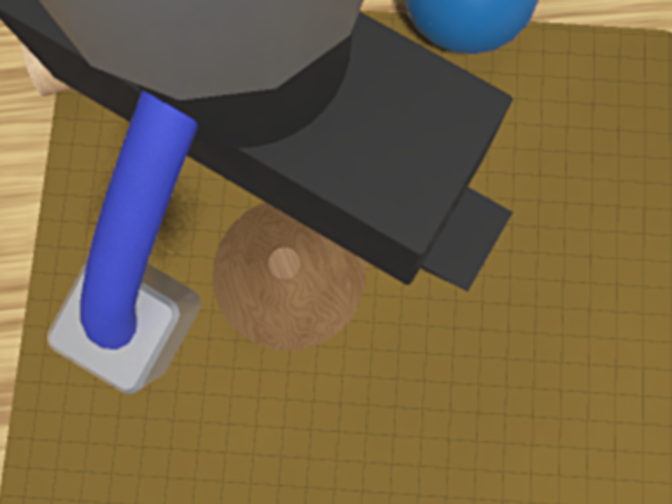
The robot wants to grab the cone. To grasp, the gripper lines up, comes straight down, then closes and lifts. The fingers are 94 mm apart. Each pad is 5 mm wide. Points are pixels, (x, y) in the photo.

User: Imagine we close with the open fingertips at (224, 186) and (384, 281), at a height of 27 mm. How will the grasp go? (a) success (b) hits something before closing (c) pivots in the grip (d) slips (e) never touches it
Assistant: e
